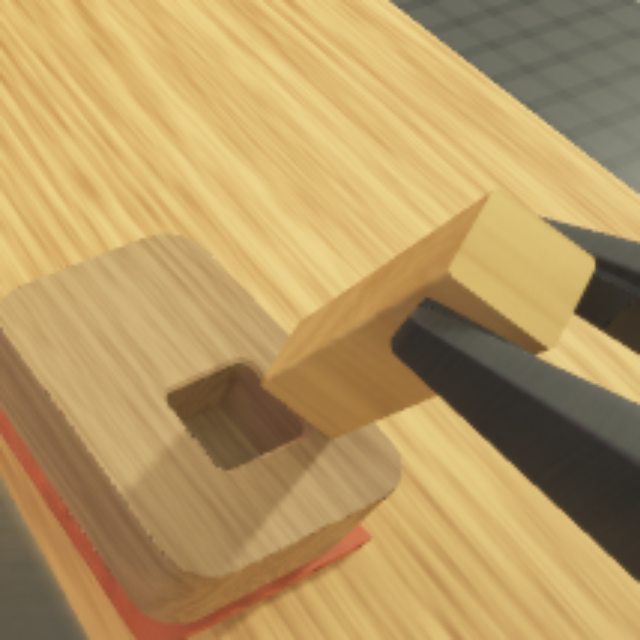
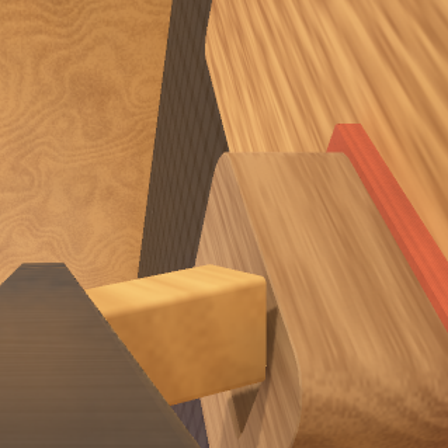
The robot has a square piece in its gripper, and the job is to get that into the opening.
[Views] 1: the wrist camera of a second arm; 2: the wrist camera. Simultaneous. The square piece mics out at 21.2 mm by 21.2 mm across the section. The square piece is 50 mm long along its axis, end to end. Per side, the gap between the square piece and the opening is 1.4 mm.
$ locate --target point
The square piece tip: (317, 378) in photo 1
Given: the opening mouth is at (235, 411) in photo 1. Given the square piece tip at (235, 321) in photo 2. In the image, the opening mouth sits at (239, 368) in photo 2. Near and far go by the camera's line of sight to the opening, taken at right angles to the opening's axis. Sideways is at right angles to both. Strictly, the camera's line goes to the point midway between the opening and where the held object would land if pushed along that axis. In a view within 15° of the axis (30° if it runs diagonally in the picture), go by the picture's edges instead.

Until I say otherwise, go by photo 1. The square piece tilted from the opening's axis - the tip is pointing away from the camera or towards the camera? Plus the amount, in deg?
away, 7°

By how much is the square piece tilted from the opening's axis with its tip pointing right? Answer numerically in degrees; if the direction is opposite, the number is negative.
-18

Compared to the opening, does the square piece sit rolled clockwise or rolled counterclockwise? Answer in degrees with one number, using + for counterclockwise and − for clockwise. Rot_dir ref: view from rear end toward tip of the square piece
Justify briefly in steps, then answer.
Across its tip, its midline runs from (280, 351) to (354, 406)
Matched to the opening, that would run from (295, 338) to (340, 419)
So it's rolled about 29° counterclockwise
Final answer: 29

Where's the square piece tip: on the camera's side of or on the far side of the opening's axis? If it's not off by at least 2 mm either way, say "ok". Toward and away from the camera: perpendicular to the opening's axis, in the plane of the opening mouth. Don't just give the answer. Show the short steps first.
Photo 1: tip at (317, 378), opening at (235, 411)
Photo 2: tip at (235, 321), opening at (239, 368)
Let g be the gap along the axis, d the offset away from photo 1's camera, and s the offset to the right in photo 1
s ≈ 11.3 mm
In photo 1 it looks 14.3 mm out along the axis: 0.65 g + 0.76 d - 0.04 s = 14.3
In photo 2 it looks 1.2 mm out along the axis: 0.96 g - 0.09 d - 0.27 s = 1.2
Solving: g = 5.8 mm, d = 14.5 mm
Final answer: far side

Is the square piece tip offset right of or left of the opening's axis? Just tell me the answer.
right

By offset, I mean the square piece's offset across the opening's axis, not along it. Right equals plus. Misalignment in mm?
11.3 mm

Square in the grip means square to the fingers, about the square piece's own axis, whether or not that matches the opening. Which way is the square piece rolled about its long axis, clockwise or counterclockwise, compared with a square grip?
counterclockwise

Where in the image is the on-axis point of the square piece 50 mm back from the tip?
(521, 268)

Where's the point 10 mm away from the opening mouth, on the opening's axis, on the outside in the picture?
(250, 385)

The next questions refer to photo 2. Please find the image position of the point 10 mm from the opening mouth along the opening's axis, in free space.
(197, 368)

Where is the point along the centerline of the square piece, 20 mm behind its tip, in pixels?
(148, 341)

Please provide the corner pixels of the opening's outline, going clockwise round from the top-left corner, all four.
(242, 294), (263, 370), (237, 439), (221, 366)

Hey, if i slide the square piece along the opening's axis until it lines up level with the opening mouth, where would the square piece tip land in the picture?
(262, 320)

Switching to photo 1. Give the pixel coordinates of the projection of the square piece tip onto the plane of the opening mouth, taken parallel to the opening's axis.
(307, 394)

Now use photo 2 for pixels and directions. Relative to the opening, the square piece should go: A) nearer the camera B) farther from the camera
B

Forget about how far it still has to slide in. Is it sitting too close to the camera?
Yes
